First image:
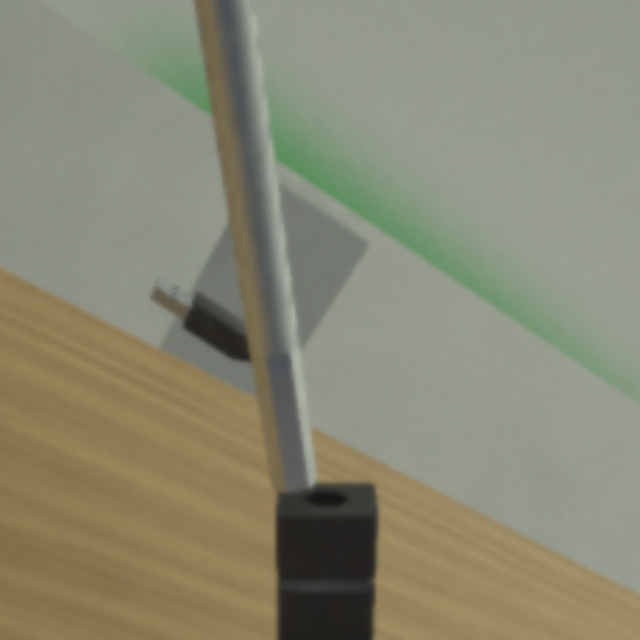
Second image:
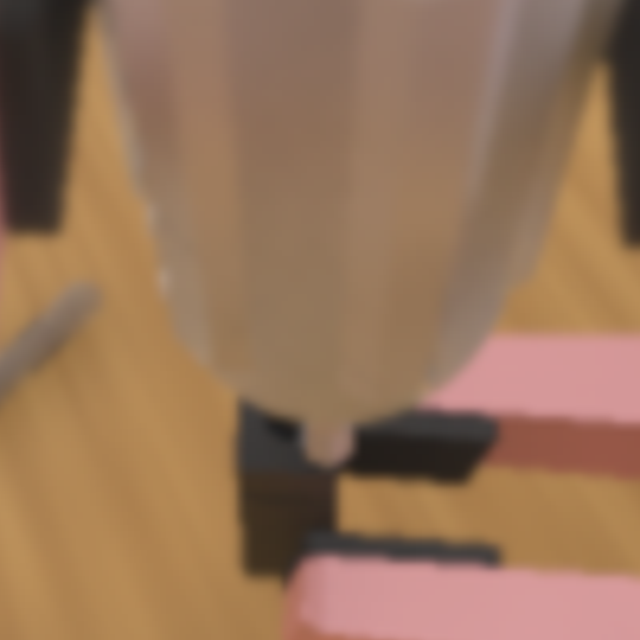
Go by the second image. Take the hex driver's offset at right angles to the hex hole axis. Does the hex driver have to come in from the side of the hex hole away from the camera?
No
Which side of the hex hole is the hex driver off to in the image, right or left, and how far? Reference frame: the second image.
Right, 2.7 mm
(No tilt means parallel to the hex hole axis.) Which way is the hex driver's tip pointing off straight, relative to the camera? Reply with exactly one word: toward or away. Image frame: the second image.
away
